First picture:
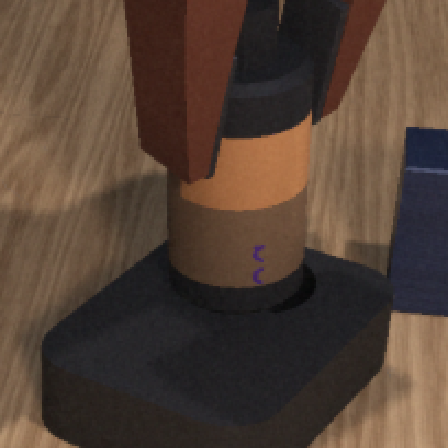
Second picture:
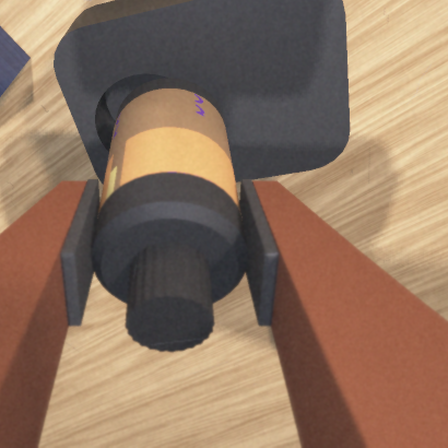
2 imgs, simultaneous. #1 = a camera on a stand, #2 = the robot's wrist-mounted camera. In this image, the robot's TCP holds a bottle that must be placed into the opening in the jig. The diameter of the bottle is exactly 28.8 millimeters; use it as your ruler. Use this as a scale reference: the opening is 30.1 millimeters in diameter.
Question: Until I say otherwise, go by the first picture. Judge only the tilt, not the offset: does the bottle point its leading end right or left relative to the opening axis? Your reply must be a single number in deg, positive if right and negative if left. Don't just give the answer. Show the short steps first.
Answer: Leading end at [235, 282]
50 mm back along its center line: [239, 69]
If it were straight, that would be at [251, 64]
The difference has a component of 11.3 px left
At about 5.1 px/mm, that's 11.3 / 5.1 = 2.2 mm
Its tail end leans asin(2.2 / 50) = 3° that way, so its leading end points right
Answer: 3
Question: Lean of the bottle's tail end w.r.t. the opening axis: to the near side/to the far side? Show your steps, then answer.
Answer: Leading end at [235, 282]
50 mm back along its center line: [239, 69]
If it were straight, that would be at [251, 64]
The difference has a component of 4.9 px to the near side
At about 2.01 px/mm, that's 4.9 / 2.01 = 2.4 mm
Its tail end leans asin(2.4 / 50) = 3° that way, so its leading end points to the far side
Answer: Near side
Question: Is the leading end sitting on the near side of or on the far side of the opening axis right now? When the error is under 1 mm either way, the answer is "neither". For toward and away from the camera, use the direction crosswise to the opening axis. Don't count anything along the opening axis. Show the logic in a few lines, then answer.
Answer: The first picture: leading end at [235, 282], opening at [247, 279]
The second picture: leading end at [169, 124], opening at [149, 125]
Let g be the gap along the axis, d the offset away from the first picture's camera, and s the offset to the right in the first picture
s ≈ -2.6 mm
In the first picture it looks -0.8 mm out along the axis: 0.86 g + 0.5 d = -0.8
In the second picture it looks 5.3 mm across the axis (right is positive): -0.61 d - 0.79 s = 5.3
Solving: g = 2.2 mm, d = -5.3 mm
Answer: Near side
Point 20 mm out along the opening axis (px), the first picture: [253, 197]
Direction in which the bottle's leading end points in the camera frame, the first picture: [0.05, 0.79, 0.61]
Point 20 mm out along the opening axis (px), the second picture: [141, 166]
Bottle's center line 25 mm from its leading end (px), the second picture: [169, 179]
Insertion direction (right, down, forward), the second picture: [0.07, -0.60, 0.80]
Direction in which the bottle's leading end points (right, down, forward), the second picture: [0.00, -0.60, 0.80]
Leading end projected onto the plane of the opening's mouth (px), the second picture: [170, 121]
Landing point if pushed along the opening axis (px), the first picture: [234, 290]
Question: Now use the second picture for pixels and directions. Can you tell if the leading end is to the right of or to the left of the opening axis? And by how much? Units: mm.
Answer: 5.4 mm right
